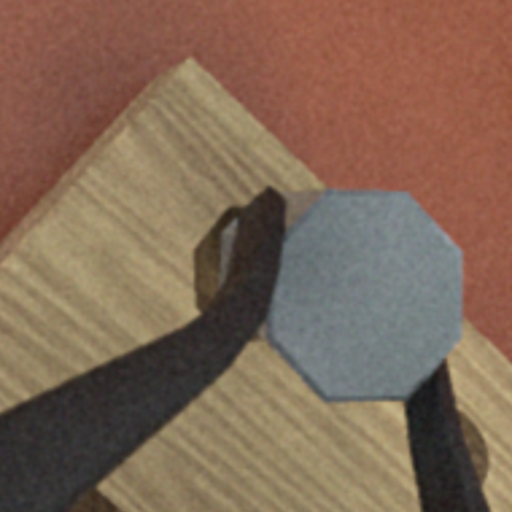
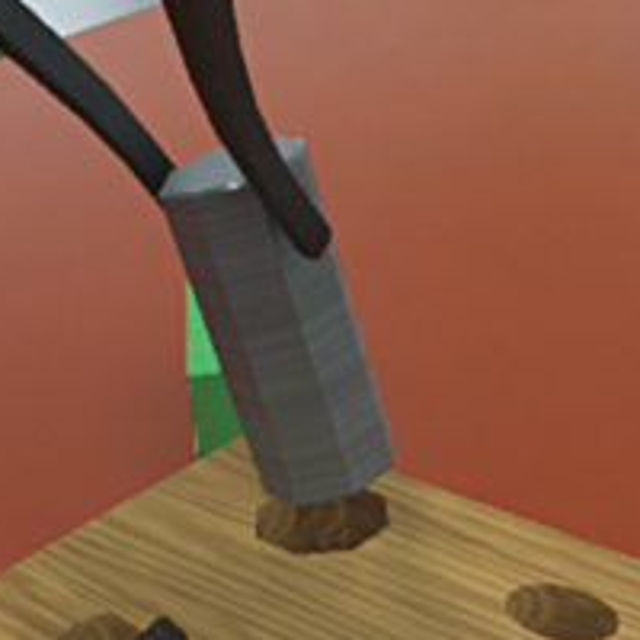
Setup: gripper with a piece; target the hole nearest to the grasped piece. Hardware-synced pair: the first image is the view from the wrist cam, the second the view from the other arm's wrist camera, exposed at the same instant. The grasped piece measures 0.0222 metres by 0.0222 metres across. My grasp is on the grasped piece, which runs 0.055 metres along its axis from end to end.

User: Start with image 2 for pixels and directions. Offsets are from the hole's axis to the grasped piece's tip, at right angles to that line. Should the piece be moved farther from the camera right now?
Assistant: No

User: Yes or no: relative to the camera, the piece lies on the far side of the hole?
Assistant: Yes

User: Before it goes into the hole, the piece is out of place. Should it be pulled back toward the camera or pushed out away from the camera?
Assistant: Pulled back

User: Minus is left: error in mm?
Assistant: 2 mm

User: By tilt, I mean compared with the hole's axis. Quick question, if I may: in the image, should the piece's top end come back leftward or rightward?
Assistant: It should come back 12° rightward.

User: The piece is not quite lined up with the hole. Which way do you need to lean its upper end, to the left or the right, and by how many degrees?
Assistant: To the right, 12°

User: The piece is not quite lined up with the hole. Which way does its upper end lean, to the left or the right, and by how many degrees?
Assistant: To the left, 12°
